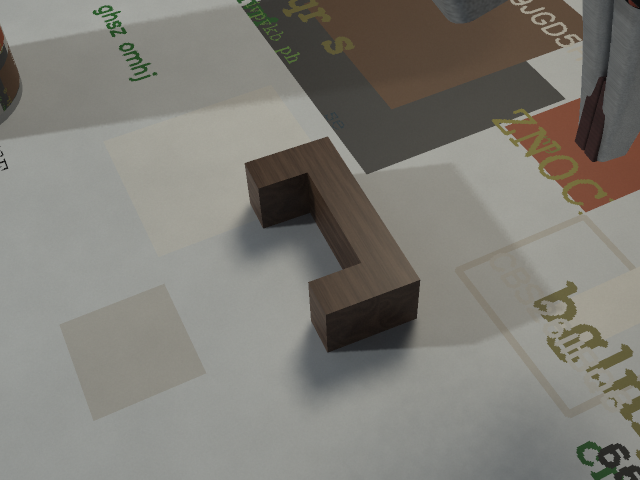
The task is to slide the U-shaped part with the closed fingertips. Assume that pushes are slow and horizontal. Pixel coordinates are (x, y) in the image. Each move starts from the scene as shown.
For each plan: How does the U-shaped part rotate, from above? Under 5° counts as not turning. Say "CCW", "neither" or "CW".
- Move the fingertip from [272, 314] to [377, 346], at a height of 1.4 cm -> CCW
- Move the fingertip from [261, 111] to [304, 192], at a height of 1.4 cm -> neither
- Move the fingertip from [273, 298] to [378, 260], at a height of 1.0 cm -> CCW
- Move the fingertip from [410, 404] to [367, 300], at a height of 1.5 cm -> neither
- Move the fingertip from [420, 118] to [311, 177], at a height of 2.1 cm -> CCW
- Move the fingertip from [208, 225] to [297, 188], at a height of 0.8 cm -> CW
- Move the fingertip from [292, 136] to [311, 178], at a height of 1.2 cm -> neither
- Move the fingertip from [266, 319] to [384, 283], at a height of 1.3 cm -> CCW
